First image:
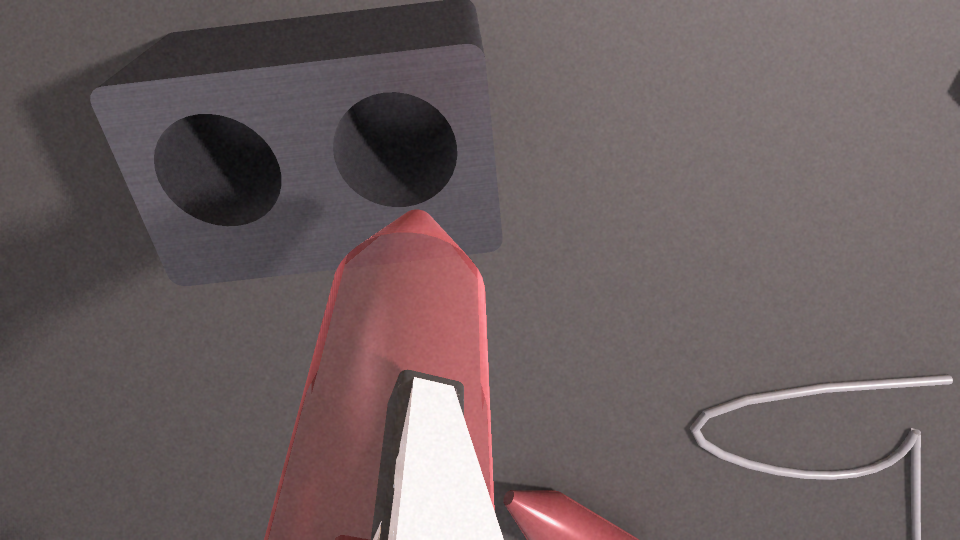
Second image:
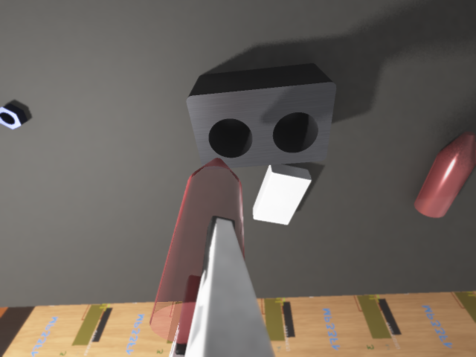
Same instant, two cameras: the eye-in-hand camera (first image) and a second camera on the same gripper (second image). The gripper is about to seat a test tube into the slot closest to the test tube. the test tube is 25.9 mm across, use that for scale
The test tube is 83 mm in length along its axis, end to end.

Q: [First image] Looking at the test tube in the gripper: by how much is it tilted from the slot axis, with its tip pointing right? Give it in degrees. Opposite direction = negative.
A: 1
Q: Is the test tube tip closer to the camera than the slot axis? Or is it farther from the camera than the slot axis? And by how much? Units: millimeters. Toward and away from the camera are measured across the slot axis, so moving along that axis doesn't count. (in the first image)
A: Farther, 1.0 mm
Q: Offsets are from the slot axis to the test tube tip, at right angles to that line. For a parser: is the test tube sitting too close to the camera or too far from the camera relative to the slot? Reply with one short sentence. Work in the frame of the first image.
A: It is too far from the camera.
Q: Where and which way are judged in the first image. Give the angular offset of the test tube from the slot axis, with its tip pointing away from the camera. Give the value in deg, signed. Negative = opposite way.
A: -2
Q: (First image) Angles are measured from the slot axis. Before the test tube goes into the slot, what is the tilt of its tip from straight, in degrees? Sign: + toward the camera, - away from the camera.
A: +2°
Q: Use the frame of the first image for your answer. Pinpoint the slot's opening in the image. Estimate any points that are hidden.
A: [395, 152]
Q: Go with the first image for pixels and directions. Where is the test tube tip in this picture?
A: [417, 223]
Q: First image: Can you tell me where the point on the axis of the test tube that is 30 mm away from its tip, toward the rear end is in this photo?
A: [406, 322]
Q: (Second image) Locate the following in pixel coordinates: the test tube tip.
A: [217, 162]
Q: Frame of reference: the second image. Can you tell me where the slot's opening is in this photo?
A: [230, 139]
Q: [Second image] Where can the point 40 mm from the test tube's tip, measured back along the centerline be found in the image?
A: [211, 214]
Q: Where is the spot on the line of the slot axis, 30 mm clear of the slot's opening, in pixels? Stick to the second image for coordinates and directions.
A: [228, 165]
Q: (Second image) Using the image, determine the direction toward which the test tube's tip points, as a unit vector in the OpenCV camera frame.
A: [-0.02, -0.59, 0.81]
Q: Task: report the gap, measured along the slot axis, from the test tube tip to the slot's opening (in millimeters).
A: 30.3 mm
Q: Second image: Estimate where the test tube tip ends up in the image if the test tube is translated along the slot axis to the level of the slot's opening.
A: [221, 136]
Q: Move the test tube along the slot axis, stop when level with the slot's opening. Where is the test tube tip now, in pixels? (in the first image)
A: [421, 159]
